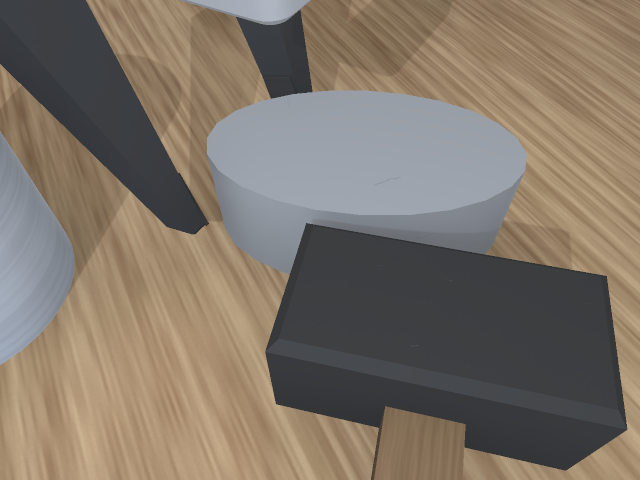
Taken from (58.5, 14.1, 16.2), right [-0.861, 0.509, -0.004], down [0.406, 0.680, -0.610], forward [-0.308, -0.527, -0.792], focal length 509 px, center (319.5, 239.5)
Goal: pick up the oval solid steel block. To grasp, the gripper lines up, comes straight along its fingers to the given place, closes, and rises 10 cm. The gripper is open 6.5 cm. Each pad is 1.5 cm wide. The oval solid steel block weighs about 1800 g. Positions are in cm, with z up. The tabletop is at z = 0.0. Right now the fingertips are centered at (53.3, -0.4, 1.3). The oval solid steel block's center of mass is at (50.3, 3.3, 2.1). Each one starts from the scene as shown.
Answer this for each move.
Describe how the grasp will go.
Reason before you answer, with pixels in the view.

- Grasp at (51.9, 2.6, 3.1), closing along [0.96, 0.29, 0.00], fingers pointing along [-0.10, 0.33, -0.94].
Open fingertips: (249, 221) and (371, 126)
Their height above the table: 3.1 cm
Way in: a finger hits the oval solid steel block at (353, 94).
Answer: A finger hits the oval solid steel block on the way in.

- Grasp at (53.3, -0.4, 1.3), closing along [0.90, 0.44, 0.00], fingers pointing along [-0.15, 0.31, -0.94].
Open fingertips: (196, 220) and (293, 126)
Their height above the table: 1.3 cm
Way in: clear.
The fingers overlap it by 2.8 cm from their tips.
They meet a corner or a slope.
That's too steep for friction to hold.
Answer: It slips out of the fingers as they lift.
